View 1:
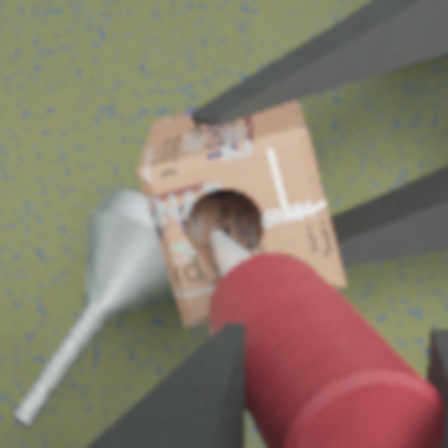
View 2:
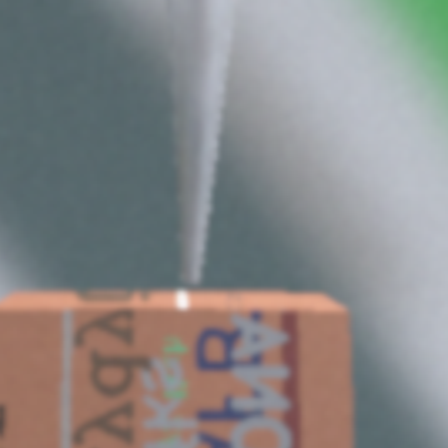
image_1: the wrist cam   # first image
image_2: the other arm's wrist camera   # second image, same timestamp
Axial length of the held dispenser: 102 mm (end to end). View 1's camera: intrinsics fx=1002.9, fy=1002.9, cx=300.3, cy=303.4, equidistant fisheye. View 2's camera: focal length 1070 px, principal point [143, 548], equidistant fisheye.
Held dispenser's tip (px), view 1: [216, 236]
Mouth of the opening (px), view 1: [225, 226]
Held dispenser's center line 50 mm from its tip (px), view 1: [268, 310]
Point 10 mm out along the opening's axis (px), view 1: [225, 242]
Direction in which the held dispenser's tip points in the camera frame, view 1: [-0.24, -0.29, 0.93]
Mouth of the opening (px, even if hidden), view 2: [185, 336]
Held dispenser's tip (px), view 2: [190, 282]
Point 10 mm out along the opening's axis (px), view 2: [185, 256]
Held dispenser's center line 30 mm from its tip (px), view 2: [199, 48]
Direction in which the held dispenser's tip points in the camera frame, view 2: [-0.04, 0.99, 0.14]
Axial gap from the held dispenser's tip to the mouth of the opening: 7.1 mm
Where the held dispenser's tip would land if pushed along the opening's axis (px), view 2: [190, 339]
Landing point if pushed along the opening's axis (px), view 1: [216, 225]
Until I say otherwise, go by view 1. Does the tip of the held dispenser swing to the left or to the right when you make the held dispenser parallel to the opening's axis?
Right
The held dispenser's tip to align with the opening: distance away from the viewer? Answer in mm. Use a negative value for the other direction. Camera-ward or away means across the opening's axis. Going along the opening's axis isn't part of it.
0.2
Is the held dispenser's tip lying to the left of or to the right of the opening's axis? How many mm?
Left, 1.7 mm
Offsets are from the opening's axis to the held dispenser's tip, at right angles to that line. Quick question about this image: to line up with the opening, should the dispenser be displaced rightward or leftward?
It should be displaced rightward.
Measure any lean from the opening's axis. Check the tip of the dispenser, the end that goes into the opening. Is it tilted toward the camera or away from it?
Away from it
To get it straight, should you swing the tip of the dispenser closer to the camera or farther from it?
closer
